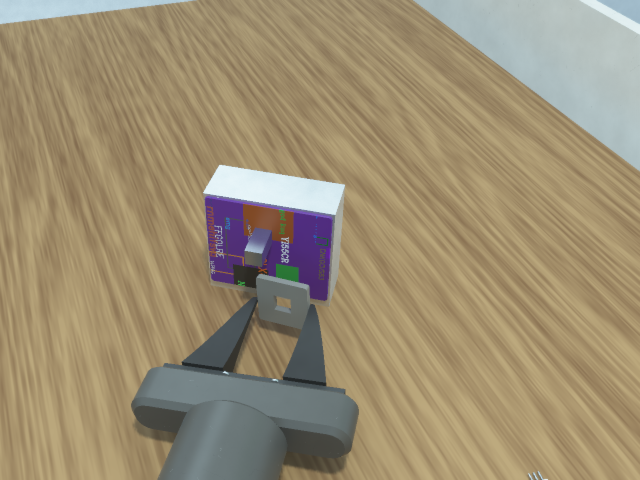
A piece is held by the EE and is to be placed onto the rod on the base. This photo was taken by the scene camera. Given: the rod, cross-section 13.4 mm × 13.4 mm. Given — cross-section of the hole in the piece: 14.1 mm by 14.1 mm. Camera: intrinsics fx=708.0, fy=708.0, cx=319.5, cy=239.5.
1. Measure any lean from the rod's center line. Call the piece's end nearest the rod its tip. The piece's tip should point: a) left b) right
a

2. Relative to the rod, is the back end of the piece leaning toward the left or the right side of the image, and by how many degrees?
Toward the left side, 9.7 degrees

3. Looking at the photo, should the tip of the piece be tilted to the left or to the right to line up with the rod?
To the left.

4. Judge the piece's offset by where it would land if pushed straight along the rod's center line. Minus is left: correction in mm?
-33.7 mm

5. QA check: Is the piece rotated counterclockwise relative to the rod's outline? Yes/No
Yes

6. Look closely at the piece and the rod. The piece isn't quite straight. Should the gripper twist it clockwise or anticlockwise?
clockwise

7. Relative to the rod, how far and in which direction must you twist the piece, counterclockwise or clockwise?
Twist it 4.7° clockwise.

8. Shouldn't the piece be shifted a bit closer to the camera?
Yes

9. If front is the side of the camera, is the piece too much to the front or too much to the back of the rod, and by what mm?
Too much to the back, 21.3 mm.

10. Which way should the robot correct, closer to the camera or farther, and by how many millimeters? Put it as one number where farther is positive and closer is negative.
-21.3 mm
